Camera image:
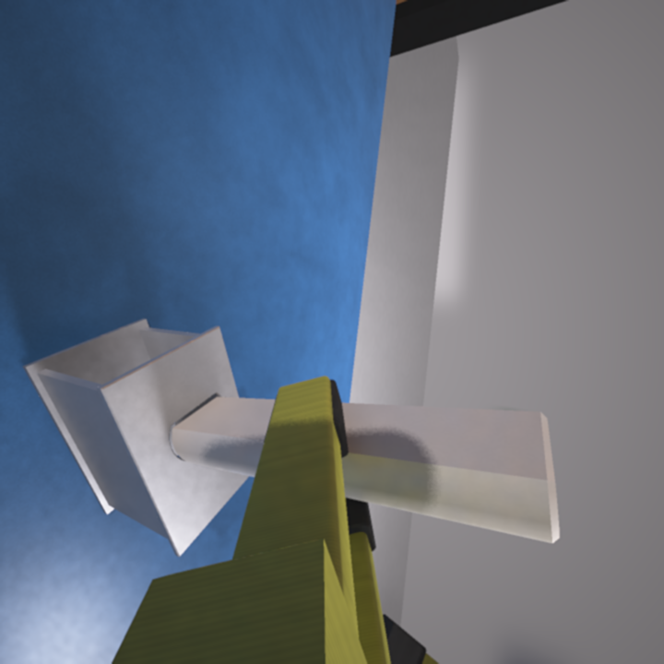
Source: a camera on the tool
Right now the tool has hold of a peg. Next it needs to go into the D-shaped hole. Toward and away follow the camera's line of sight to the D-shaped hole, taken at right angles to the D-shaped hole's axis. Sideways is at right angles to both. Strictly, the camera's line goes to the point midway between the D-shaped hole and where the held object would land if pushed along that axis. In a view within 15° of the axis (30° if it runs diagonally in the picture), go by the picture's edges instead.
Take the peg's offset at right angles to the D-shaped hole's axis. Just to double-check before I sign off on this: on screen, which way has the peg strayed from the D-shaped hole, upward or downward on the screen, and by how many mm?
Downward, 1 mm
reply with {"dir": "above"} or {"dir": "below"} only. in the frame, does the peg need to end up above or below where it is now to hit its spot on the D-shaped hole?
{"dir": "above"}
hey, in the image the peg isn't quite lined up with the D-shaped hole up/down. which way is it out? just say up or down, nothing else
down
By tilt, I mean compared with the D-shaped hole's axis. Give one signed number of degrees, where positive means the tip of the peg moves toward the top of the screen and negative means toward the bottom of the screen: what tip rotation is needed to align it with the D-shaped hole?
6
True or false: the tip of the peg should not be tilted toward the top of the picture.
False
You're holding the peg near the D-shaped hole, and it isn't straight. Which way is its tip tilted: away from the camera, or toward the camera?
away
